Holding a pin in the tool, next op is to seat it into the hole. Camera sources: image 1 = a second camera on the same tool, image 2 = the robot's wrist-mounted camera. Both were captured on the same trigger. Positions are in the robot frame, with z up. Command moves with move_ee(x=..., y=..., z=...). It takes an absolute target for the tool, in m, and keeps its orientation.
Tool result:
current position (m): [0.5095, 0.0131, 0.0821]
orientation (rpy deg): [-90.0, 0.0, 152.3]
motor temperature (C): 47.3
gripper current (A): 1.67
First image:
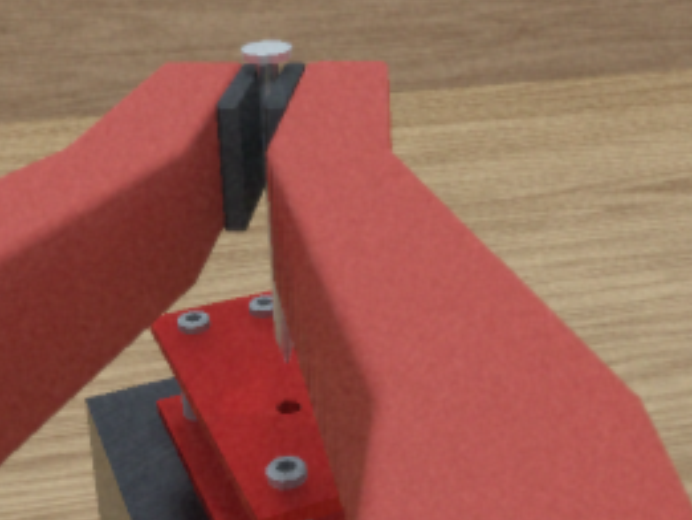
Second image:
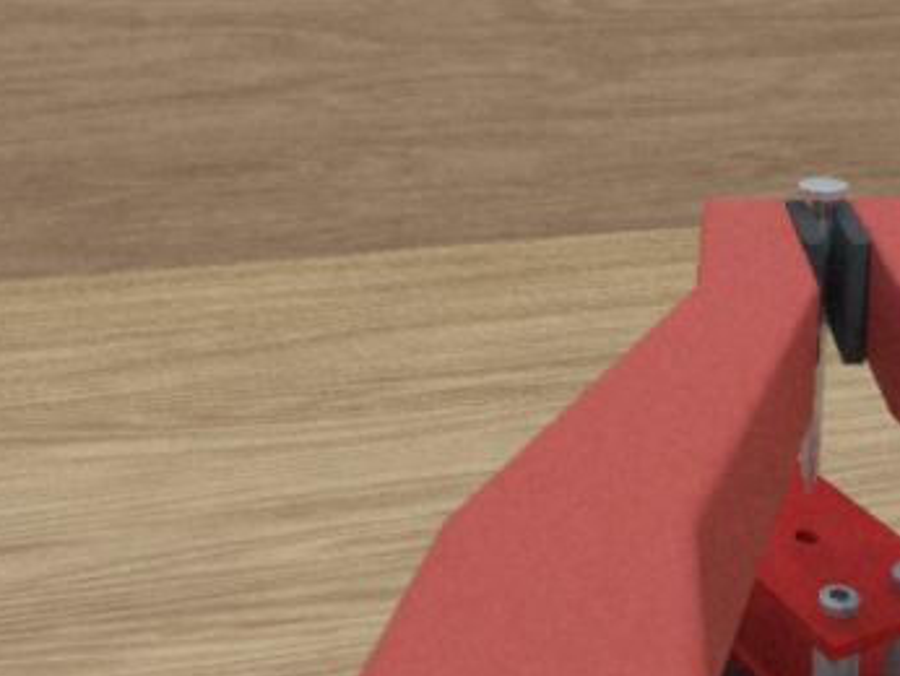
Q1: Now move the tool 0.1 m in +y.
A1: move_ee(x=0.5095, y=0.1131, z=0.0821)
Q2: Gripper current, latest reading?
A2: 1.67 A
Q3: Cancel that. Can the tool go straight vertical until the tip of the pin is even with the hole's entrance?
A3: move_ee(x=0.5095, y=0.0131, z=0.0763)
